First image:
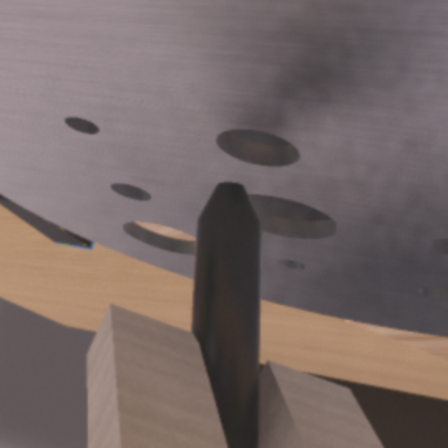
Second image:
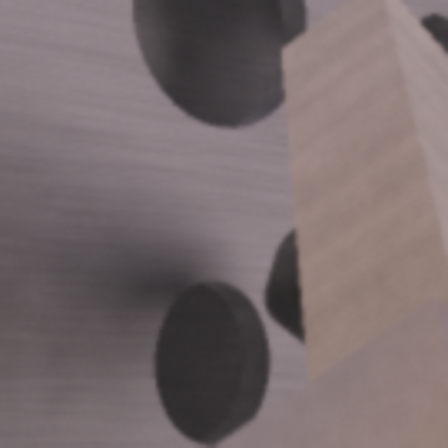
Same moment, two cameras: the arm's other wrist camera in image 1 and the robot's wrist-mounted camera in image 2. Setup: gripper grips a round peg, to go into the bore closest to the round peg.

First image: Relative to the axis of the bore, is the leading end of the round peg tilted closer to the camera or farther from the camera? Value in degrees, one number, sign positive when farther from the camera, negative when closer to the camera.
-7
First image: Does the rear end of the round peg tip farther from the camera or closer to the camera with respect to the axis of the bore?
farther
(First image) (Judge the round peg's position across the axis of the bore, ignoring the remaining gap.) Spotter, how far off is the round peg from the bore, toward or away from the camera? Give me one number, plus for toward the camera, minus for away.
-5.7 mm
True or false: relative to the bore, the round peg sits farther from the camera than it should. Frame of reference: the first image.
True
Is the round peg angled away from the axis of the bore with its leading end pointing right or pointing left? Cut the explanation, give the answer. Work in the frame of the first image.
left
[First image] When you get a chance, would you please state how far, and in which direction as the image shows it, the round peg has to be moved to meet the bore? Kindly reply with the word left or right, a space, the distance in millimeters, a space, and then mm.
right 2.7 mm
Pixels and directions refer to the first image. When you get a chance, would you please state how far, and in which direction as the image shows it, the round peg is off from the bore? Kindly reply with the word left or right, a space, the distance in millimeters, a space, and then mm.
left 2.7 mm
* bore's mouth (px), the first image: [257, 148]
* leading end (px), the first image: [230, 185]
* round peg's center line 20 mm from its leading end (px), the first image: [225, 316]
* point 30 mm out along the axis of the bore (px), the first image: [214, 347]
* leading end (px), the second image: [284, 299]
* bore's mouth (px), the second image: [214, 361]
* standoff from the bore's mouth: 4.7 mm
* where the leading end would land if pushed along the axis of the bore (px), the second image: [250, 300]
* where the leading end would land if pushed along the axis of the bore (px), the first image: [236, 158]
